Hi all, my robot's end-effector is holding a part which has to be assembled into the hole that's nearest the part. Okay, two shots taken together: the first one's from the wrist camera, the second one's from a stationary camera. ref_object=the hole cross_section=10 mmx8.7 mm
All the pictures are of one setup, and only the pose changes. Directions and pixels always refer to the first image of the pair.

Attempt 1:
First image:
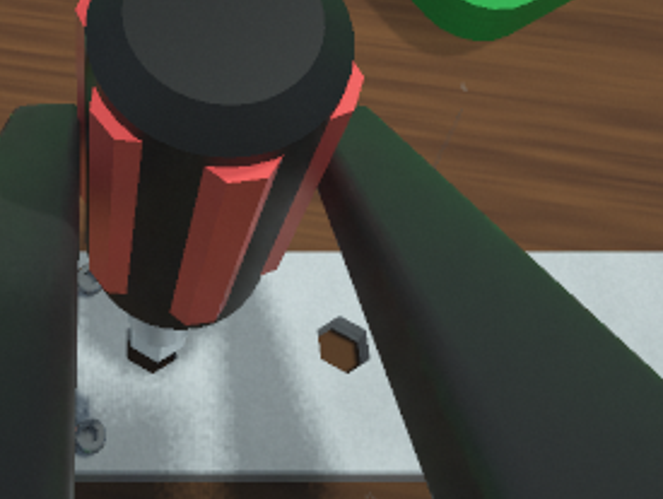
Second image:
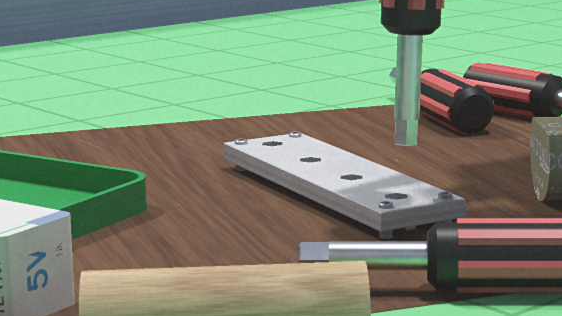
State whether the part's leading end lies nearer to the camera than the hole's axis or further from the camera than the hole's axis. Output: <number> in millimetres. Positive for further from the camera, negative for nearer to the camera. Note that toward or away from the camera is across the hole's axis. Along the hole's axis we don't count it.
-3.8
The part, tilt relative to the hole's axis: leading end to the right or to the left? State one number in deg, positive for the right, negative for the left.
-1

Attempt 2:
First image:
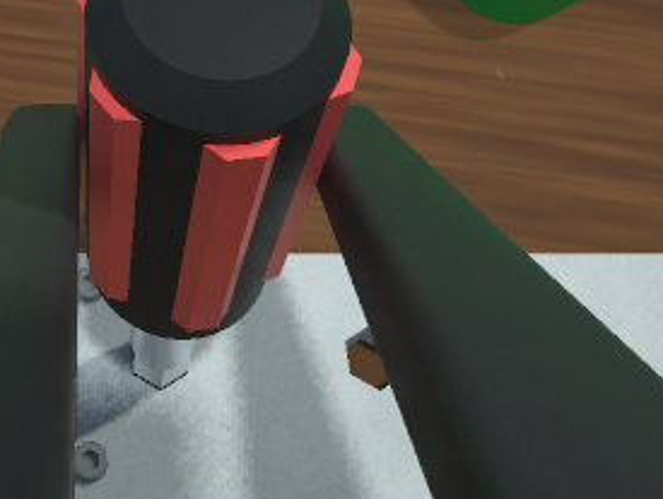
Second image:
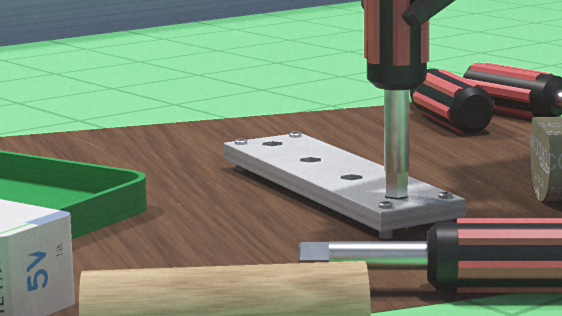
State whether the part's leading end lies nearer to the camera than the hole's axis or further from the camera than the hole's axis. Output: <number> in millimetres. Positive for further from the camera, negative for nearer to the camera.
0.0
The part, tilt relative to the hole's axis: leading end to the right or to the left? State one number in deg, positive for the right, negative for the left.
0
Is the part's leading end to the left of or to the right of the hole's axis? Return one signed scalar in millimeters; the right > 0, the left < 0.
0.0

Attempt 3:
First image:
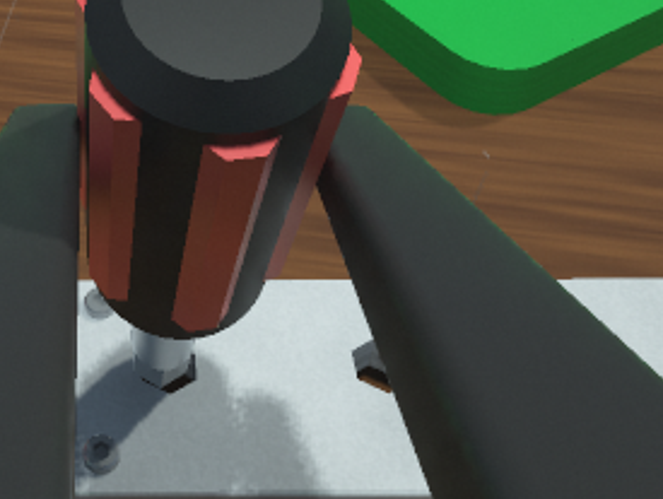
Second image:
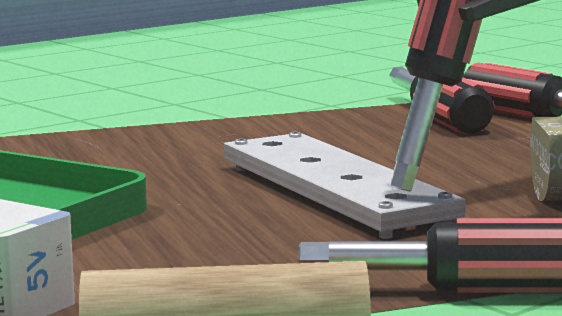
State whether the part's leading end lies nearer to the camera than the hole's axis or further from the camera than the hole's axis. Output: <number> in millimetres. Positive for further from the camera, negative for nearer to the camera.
-0.9
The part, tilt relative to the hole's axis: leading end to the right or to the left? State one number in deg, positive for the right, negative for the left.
-2
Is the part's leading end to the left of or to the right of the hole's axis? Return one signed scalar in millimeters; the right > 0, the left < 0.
-1.5

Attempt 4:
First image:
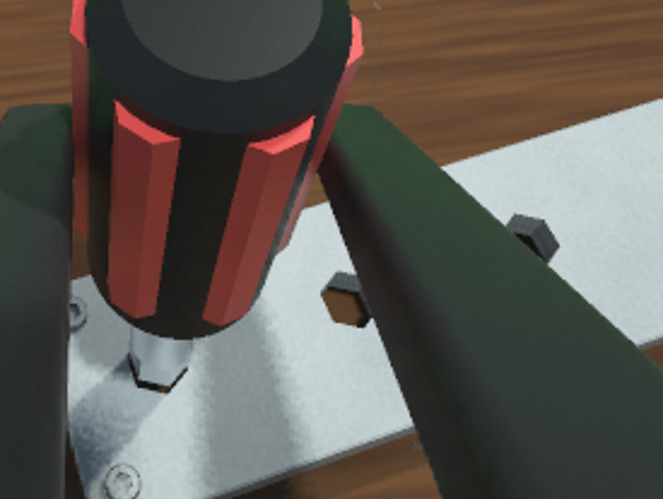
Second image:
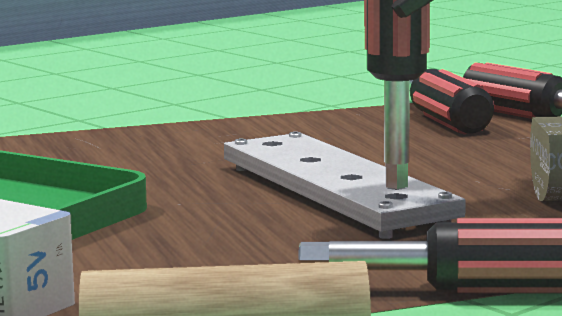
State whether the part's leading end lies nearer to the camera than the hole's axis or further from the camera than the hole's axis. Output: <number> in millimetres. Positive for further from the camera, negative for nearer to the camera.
-0.1
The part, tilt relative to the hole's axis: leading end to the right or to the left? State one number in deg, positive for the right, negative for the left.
0
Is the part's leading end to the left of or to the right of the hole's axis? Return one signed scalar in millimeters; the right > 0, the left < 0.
0.1

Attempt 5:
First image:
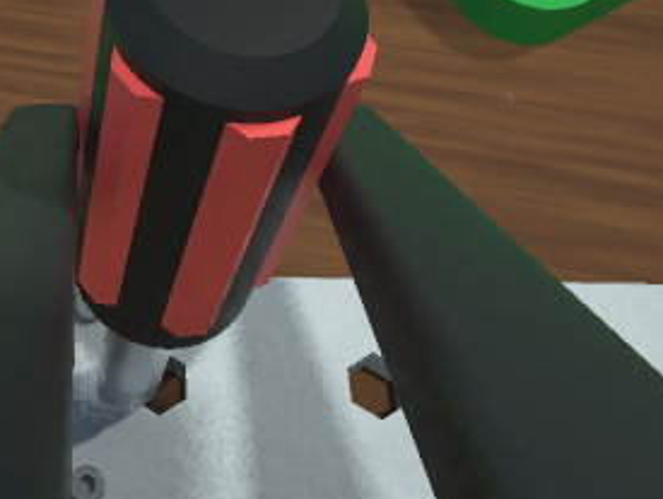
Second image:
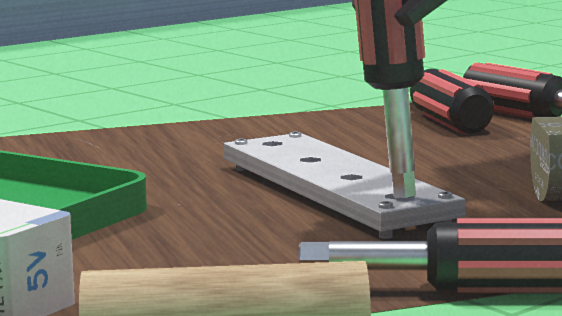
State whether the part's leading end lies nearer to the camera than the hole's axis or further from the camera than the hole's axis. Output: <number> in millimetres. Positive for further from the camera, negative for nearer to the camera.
-1.3
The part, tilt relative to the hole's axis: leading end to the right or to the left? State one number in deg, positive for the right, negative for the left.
-4
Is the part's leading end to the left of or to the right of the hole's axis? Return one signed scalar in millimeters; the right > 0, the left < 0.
-4.8
